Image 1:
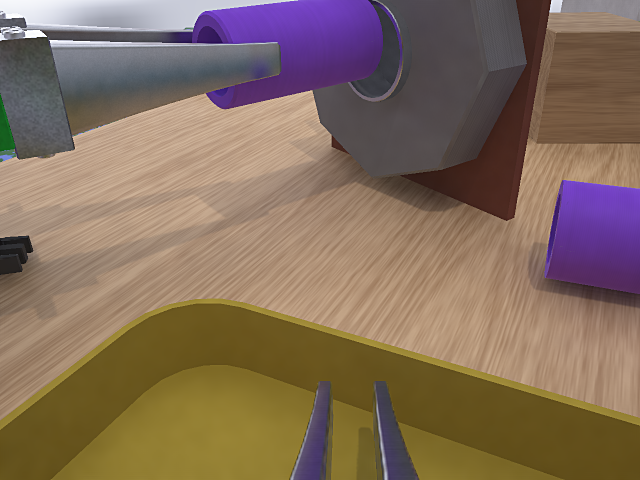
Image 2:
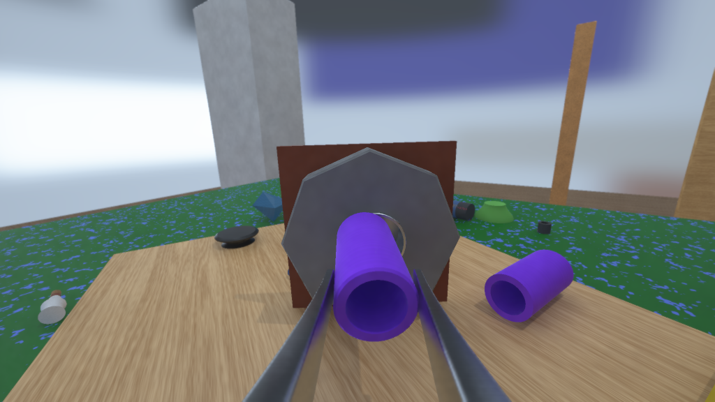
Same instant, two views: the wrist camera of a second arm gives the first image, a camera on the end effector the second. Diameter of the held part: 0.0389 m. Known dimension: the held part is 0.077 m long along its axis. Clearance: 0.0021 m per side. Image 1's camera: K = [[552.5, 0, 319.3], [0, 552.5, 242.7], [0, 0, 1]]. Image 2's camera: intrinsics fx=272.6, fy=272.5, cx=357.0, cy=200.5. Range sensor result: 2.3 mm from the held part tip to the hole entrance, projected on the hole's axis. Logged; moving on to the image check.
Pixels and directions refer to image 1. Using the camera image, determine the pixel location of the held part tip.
(355, 37)
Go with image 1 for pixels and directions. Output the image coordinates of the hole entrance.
(368, 52)
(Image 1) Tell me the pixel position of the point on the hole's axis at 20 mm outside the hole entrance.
(335, 57)
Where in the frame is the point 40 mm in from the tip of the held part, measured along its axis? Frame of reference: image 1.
(286, 49)
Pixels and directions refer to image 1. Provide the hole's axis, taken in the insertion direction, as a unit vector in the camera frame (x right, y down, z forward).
[0.81, -0.29, 0.51]
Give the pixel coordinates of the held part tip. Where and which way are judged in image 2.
(364, 238)
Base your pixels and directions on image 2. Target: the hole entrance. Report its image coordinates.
(374, 244)
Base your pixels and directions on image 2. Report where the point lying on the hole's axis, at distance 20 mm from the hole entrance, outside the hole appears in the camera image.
(377, 256)
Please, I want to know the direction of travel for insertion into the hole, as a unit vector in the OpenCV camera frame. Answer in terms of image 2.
[-0.03, -0.25, 0.97]
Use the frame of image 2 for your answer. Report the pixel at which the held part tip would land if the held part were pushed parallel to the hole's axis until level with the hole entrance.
(363, 236)
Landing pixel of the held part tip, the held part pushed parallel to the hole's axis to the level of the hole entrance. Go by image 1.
(359, 37)
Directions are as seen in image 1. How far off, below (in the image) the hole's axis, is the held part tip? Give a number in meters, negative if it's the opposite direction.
-0.0074
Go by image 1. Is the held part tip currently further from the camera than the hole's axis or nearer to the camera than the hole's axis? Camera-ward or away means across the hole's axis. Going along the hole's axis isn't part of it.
Further
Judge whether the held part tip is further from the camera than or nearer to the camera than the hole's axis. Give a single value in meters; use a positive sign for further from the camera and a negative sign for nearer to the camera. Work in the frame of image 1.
0.0062
